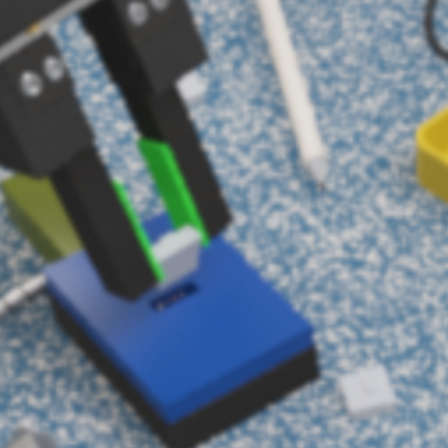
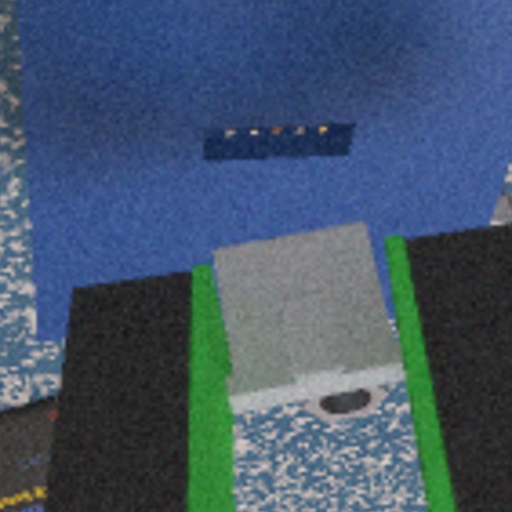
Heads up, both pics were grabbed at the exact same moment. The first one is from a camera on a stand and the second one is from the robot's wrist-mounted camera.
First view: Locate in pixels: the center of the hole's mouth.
(174, 296)
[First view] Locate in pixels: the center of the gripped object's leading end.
(172, 274)
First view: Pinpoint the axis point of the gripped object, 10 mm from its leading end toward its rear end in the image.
(173, 253)
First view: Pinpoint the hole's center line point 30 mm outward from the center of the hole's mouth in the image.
(160, 226)
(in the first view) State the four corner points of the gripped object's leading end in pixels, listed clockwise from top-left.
(147, 281), (186, 258), (197, 268), (158, 291)
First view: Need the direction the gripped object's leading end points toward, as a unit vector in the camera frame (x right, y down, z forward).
[-0.21, 0.56, 0.80]
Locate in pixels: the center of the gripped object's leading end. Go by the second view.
(289, 243)
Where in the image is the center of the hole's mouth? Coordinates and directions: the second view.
(278, 142)
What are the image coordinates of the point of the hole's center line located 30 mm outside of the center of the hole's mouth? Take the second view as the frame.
(318, 404)
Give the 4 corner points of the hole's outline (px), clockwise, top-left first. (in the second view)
(205, 128), (355, 123), (349, 155), (202, 161)
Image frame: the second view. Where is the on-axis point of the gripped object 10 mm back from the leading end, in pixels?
(308, 338)
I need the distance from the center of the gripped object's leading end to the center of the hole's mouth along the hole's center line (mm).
11.3 mm
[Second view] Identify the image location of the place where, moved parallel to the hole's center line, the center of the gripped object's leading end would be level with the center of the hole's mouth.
(275, 154)
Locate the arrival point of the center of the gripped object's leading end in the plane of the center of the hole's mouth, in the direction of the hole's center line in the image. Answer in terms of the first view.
(177, 300)
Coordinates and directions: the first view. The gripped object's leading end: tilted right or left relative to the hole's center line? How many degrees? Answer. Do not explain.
Left, 8 deg
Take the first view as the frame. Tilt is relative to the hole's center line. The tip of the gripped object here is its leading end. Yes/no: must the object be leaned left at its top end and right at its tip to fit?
yes
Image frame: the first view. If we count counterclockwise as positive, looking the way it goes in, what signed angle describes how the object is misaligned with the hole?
8°
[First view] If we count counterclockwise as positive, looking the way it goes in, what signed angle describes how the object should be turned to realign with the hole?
-8°
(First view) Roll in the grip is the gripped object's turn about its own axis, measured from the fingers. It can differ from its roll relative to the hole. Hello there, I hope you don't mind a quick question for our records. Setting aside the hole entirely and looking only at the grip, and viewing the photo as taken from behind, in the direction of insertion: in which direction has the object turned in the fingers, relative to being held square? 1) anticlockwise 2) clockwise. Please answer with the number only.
2
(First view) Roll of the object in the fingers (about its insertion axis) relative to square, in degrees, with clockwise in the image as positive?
5°
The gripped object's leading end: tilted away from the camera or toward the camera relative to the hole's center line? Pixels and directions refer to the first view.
Away
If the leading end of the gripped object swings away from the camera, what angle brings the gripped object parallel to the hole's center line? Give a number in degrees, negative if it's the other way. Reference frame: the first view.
-7
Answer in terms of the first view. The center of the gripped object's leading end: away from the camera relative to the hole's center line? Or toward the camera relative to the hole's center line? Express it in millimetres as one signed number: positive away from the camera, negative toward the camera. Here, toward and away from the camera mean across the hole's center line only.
-2.0
